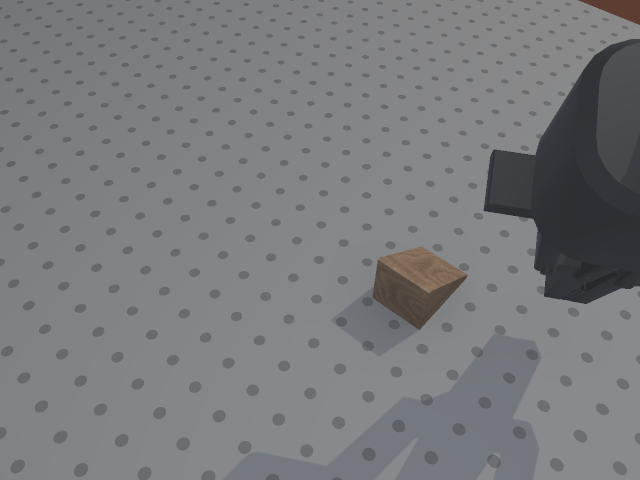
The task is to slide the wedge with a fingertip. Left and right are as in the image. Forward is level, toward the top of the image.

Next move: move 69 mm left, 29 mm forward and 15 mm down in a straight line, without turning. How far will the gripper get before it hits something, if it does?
About 49 mm
